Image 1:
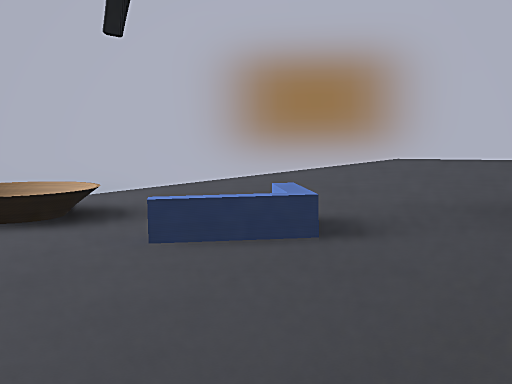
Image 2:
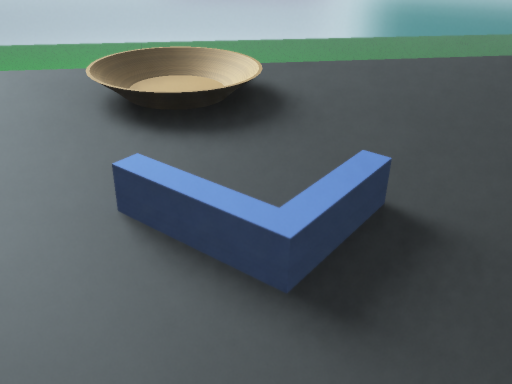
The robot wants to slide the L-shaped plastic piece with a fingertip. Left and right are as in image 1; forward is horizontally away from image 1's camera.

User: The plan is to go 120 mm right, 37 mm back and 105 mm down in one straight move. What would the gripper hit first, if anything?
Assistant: Nothing
